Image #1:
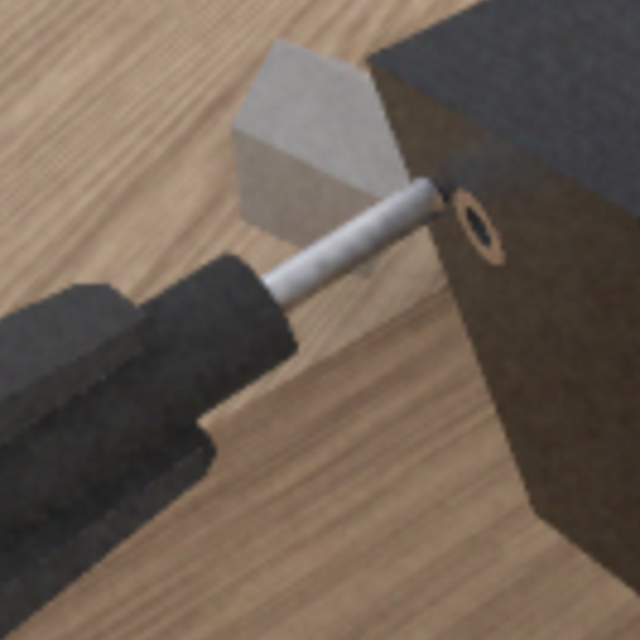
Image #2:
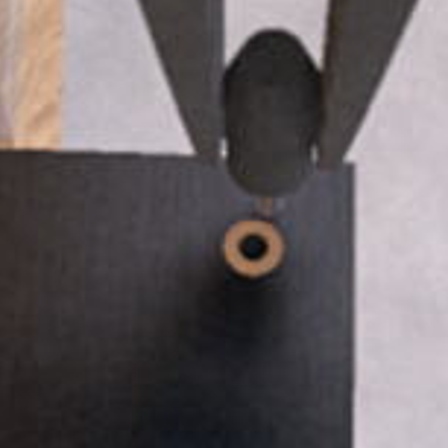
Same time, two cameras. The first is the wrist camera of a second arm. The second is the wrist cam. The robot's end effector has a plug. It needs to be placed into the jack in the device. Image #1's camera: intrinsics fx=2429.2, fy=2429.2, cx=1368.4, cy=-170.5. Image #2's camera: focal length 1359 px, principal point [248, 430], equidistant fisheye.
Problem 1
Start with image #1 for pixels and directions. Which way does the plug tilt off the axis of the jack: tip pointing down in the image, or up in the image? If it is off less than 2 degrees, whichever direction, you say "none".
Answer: Up
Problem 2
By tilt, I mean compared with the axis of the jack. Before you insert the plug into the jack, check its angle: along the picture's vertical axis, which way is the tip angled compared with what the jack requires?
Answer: Up
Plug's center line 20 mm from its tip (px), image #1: [238, 317]
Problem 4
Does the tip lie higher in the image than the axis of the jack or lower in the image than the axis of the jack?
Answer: Higher
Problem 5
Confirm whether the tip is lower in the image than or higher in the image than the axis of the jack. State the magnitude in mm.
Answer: 4.7 mm higher
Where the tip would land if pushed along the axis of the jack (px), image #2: [267, 204]
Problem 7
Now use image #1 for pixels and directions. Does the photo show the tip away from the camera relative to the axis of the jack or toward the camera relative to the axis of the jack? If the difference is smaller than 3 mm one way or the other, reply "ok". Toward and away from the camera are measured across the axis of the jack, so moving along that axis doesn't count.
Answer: Away
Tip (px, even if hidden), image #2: [268, 204]
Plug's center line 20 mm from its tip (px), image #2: [269, 151]
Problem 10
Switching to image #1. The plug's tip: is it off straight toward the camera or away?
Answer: Away, by 2°.
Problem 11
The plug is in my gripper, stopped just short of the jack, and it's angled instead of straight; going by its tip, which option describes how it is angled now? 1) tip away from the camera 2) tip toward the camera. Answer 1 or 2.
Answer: 1
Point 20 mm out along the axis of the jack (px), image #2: [262, 190]
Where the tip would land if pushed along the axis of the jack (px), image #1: [440, 190]
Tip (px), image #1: [438, 191]
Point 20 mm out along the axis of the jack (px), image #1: [268, 344]
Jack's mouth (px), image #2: [253, 247]
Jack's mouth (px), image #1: [479, 227]
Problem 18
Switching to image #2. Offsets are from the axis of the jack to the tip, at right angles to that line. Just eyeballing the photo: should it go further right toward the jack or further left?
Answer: It should go further left.
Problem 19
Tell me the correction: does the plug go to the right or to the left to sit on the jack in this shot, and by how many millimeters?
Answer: To the left, 1.0 millimeters
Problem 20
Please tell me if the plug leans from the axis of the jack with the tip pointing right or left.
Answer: Right
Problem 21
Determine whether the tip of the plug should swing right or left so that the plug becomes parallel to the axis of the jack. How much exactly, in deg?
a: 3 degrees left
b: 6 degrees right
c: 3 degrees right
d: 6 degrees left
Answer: a
